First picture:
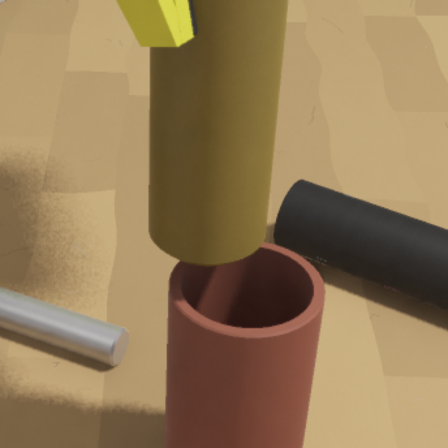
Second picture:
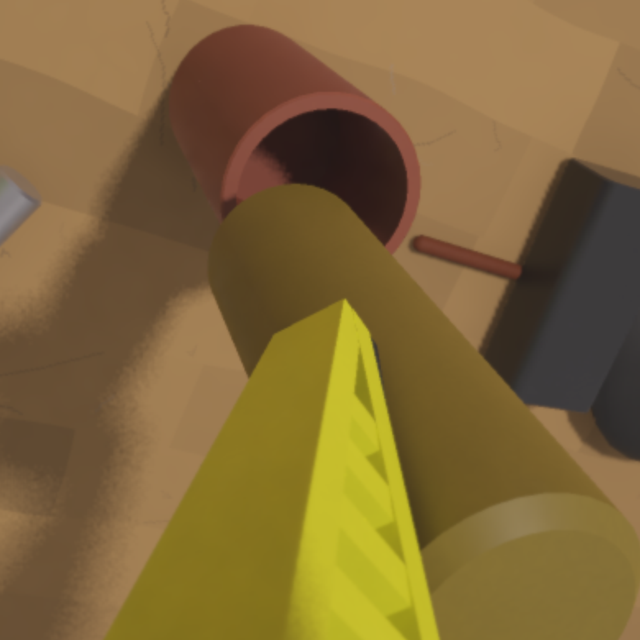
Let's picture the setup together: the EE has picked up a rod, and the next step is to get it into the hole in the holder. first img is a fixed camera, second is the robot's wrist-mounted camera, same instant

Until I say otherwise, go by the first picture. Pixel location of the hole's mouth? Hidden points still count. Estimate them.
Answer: [246, 284]
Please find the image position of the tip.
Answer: [206, 236]
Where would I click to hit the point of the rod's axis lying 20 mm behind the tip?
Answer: [211, 155]
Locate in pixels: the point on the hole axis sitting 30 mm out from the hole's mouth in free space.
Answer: [257, 165]
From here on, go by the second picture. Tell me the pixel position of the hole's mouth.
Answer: [324, 198]
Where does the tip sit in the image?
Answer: [285, 258]
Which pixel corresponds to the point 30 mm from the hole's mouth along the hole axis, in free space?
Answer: [386, 271]
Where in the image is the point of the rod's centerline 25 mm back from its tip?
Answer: [331, 331]
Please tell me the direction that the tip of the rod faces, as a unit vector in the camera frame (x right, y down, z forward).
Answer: [-0.29, -0.48, 0.83]
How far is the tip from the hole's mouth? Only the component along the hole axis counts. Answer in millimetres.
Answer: 8.5 mm
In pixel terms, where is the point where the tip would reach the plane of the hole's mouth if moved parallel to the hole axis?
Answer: [272, 237]
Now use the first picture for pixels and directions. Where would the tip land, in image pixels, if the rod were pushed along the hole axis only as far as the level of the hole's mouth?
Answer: [205, 268]
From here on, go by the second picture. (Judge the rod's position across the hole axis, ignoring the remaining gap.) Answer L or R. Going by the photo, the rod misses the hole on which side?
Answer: L
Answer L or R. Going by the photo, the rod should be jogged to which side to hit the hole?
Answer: R
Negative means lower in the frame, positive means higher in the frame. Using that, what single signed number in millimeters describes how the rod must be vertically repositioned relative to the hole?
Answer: +5.9 mm
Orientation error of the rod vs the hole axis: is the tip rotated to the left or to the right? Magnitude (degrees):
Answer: 0°
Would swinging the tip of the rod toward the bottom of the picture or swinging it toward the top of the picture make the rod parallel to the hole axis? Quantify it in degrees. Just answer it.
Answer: 0°
